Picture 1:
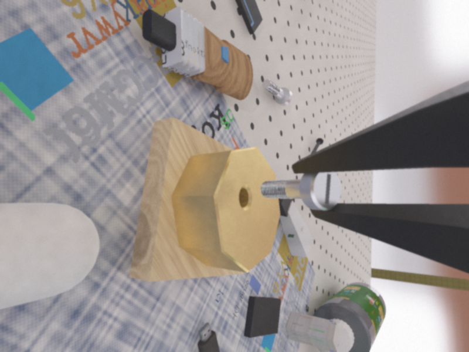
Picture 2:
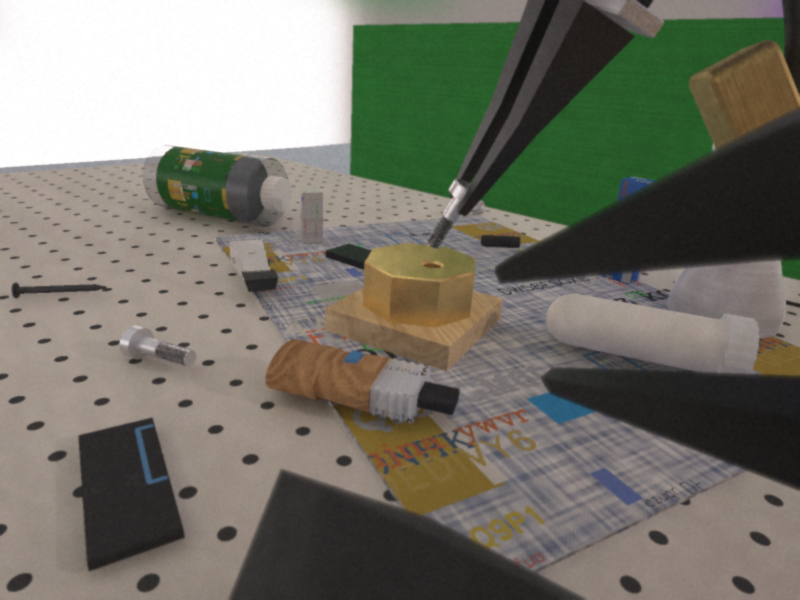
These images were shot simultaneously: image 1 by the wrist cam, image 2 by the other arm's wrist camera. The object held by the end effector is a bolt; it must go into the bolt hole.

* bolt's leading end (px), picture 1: (266, 189)
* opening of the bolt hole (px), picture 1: (245, 197)
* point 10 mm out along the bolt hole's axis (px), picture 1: (264, 197)
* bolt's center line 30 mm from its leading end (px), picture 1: (315, 188)
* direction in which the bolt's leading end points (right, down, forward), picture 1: [-0.50, 0.05, 0.87]
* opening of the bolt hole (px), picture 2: (432, 264)
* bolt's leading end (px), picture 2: (432, 245)
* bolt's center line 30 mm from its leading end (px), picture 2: (462, 196)
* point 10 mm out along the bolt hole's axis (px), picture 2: (433, 246)
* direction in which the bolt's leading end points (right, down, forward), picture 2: [-0.47, 0.75, 0.47]
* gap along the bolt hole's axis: 0.012 m
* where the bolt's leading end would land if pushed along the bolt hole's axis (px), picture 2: (430, 266)
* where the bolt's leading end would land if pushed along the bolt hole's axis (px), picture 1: (245, 189)
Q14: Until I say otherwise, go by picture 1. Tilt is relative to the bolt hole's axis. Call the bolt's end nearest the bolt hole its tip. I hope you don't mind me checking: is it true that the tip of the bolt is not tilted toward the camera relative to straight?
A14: Yes
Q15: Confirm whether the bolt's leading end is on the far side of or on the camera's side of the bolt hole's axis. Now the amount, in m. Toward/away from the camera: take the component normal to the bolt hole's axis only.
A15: 0.000 m
